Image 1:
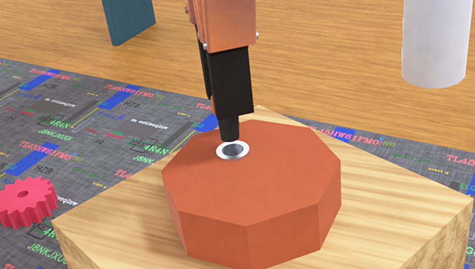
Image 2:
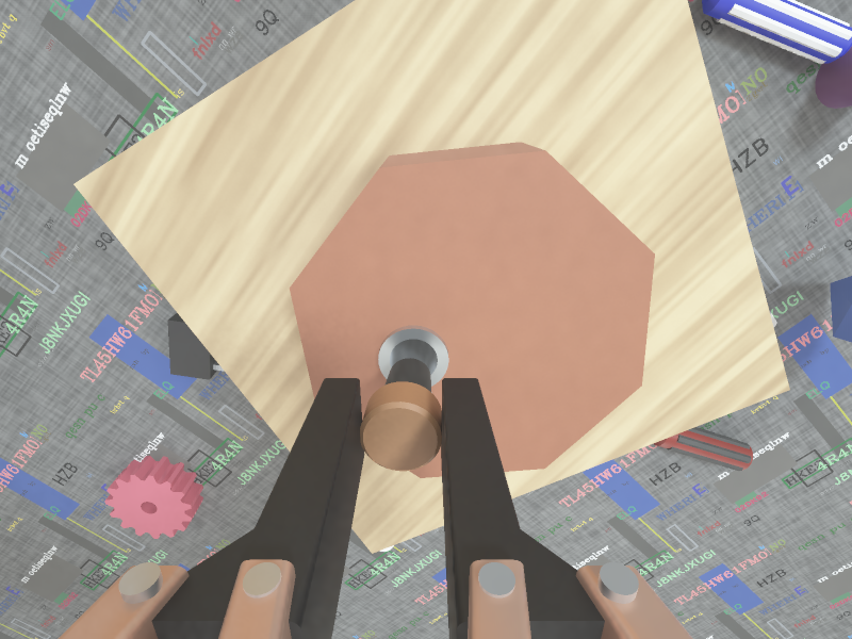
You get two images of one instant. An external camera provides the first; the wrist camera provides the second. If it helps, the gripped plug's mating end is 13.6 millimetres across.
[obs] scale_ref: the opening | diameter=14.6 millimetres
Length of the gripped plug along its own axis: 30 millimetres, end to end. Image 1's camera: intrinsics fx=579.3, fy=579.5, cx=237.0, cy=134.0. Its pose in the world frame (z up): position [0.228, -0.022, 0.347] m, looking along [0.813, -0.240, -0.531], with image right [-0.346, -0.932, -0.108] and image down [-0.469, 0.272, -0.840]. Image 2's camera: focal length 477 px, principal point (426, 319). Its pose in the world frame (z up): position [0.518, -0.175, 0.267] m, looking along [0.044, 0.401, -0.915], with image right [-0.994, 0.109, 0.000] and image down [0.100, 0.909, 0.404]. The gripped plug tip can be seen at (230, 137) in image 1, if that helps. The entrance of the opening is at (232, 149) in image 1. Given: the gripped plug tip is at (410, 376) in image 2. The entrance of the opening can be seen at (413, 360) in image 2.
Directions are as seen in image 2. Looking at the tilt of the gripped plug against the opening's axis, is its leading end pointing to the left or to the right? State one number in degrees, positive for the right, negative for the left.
3
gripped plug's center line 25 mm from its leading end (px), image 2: (402, 427)

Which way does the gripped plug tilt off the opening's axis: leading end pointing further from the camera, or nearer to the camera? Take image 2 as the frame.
further

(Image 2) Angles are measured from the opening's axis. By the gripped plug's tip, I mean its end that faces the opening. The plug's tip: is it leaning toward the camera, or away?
away
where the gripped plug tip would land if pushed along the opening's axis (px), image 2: (410, 361)
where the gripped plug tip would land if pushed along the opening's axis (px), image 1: (231, 149)
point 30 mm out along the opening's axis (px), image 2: (410, 419)
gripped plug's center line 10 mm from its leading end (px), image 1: (228, 123)
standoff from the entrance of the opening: 9 mm
